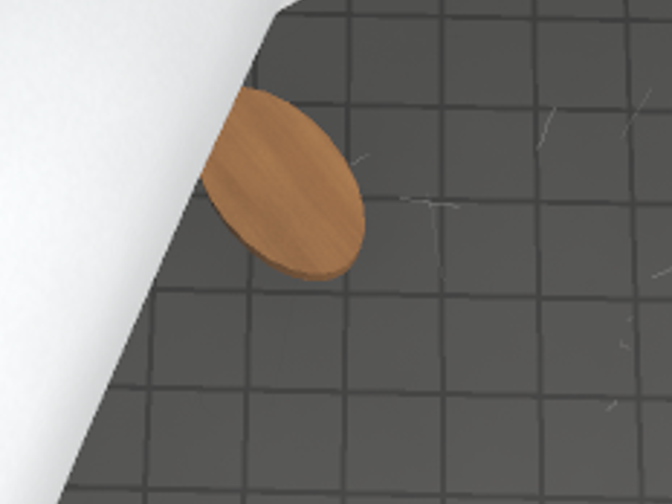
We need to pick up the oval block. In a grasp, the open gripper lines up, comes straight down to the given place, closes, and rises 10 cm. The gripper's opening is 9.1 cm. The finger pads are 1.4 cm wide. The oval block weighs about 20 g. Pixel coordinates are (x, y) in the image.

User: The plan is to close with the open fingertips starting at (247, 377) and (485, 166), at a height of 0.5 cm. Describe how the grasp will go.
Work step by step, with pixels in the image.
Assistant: Way in: clear.
The fingers overlap it by 1.4 cm from their tips.
They only catch its edge, so the first finger pushes it aside.
Answer: A finger catches its edge, and pushes it aside.
